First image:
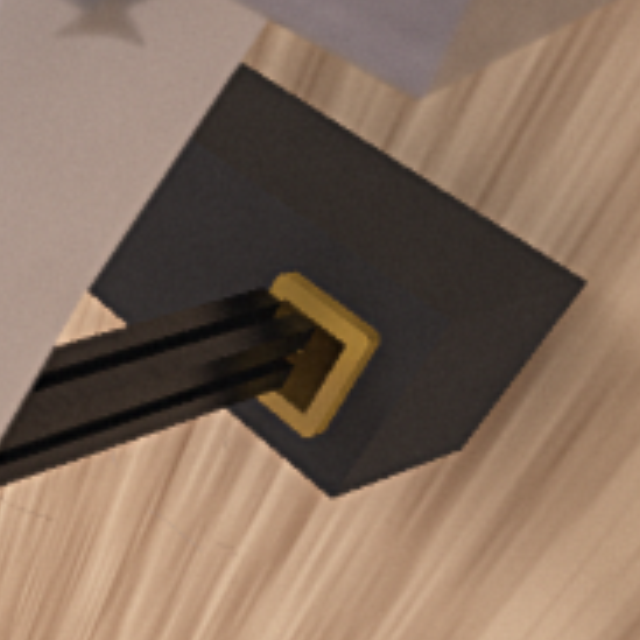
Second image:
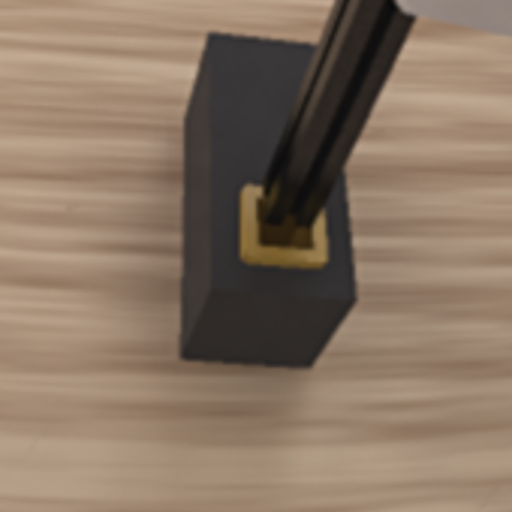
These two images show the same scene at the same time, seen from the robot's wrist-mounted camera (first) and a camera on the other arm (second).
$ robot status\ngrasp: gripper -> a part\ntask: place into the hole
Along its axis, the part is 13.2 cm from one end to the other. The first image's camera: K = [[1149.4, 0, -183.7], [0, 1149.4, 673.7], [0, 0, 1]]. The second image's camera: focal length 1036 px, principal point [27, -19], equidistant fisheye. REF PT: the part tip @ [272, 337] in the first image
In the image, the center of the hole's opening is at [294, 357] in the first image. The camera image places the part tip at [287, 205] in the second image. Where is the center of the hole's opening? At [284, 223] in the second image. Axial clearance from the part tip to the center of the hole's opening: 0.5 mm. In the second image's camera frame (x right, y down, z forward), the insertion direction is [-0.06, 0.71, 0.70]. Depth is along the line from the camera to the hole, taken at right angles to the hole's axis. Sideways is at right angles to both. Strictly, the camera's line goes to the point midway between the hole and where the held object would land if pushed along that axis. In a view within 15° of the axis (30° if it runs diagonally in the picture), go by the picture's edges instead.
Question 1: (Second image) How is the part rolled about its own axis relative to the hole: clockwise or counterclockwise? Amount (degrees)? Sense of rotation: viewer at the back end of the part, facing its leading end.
0 degrees

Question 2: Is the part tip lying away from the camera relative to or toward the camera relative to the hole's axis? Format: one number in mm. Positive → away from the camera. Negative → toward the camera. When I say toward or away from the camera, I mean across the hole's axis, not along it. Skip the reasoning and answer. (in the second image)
4.0

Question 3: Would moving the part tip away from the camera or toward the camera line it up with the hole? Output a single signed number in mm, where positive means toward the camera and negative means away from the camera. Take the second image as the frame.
4.0

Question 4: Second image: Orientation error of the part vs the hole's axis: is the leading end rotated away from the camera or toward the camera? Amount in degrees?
away, 2 degrees

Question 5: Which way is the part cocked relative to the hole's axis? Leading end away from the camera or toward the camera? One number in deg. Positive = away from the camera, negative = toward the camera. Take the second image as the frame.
2

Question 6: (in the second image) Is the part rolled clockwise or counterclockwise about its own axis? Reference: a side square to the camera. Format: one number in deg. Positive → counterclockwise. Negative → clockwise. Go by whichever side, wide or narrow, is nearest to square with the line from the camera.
24

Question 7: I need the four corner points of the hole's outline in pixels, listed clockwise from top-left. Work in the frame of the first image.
[284, 297], [346, 345], [304, 415], [246, 368]

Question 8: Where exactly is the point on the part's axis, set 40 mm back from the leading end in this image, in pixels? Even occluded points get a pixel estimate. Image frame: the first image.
[67, 403]

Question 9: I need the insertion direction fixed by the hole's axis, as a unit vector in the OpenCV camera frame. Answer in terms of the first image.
[0.83, -0.31, 0.46]

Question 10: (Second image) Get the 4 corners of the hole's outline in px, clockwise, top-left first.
[255, 196], [311, 201], [314, 250], [257, 245]

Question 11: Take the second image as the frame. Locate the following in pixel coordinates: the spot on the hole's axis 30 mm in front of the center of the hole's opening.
[328, 131]

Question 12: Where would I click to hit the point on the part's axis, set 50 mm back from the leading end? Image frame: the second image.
[360, 41]

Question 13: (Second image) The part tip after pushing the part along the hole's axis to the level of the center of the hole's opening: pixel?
[286, 206]

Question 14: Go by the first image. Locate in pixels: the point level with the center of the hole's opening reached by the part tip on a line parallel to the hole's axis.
[275, 337]
